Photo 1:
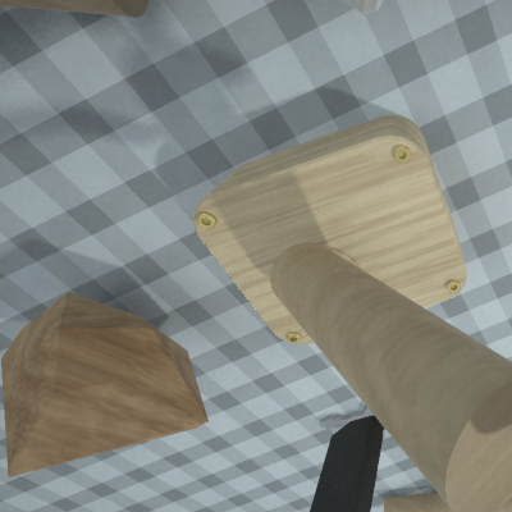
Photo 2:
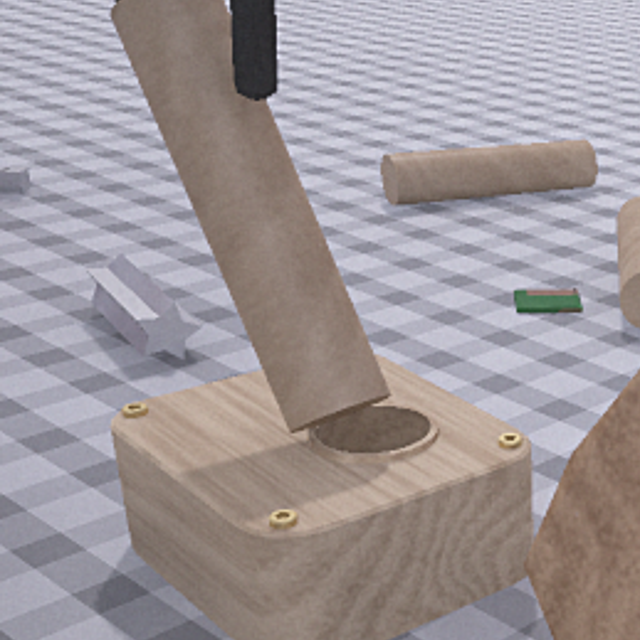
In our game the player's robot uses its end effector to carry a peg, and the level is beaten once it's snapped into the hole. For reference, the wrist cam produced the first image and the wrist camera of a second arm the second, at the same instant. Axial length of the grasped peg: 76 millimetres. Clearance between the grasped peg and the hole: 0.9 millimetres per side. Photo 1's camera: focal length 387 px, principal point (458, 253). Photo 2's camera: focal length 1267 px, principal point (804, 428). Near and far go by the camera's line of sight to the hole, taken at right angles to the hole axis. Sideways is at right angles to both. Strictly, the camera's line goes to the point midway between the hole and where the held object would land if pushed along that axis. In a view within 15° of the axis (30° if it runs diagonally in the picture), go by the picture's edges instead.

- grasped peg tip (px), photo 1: (306, 275)
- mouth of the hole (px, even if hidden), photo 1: (323, 281)
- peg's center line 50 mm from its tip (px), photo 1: (399, 355)
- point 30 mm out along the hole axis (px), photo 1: (299, 359)
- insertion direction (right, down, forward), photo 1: [-0.13, -0.51, 0.85]
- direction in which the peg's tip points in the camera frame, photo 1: [-0.61, -0.23, 0.76]
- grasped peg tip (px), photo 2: (341, 413)
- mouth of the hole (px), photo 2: (373, 428)
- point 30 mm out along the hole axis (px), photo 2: (361, 270)
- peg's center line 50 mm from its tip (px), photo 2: (226, 145)
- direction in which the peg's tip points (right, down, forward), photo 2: [0.37, 0.93, 0.07]
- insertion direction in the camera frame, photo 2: [-0.07, 0.90, 0.43]
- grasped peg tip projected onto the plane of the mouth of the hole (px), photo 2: (343, 439)
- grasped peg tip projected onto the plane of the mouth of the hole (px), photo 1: (310, 265)

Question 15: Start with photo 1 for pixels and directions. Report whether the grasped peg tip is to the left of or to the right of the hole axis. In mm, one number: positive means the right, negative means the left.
-5

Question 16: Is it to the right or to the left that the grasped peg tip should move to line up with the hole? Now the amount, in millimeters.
right, 5 mm

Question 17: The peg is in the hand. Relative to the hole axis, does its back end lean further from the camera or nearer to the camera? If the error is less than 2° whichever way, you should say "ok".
nearer

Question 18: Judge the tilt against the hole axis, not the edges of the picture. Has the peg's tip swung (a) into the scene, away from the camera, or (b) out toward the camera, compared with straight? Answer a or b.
a

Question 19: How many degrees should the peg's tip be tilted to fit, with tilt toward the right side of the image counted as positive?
23°

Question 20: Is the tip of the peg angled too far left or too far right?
Too far left

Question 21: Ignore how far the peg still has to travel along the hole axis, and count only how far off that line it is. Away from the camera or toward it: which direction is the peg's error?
Toward the camera.

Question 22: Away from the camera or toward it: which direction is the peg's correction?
Away from the camera.

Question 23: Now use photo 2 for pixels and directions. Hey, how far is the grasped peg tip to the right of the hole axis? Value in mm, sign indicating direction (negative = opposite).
-5

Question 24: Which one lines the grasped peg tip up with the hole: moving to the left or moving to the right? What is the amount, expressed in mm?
right, 5 mm
